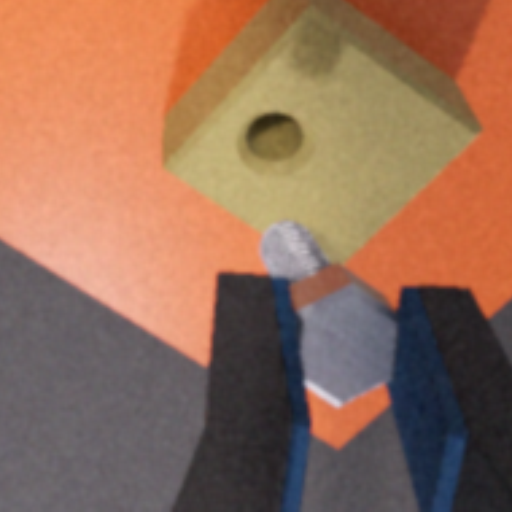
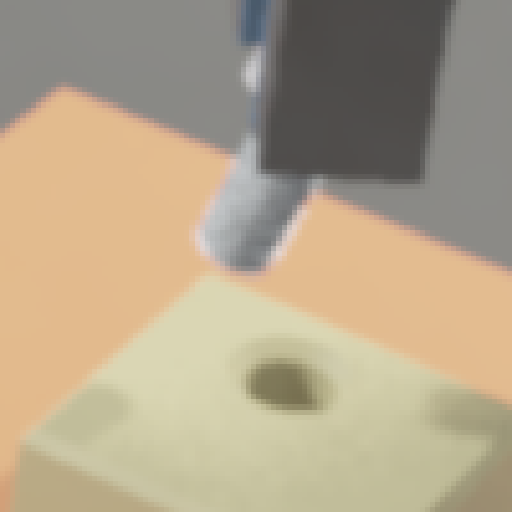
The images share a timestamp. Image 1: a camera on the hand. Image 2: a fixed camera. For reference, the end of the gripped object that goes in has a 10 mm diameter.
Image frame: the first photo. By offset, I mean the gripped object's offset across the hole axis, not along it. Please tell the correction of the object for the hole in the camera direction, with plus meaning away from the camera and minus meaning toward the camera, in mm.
-8.8 mm
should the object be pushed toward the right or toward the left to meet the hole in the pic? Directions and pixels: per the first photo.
toward the right
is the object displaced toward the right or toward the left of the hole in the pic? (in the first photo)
toward the left
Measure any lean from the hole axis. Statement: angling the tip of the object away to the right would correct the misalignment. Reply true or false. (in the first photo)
true
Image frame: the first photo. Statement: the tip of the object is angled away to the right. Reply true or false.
false
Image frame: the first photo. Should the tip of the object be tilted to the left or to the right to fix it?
The tip should be tilted to the right.
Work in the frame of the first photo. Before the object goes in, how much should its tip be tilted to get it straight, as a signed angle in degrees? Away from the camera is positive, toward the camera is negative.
-14.0°
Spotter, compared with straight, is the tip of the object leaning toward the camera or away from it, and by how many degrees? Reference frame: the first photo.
Away from the camera, 14.0°
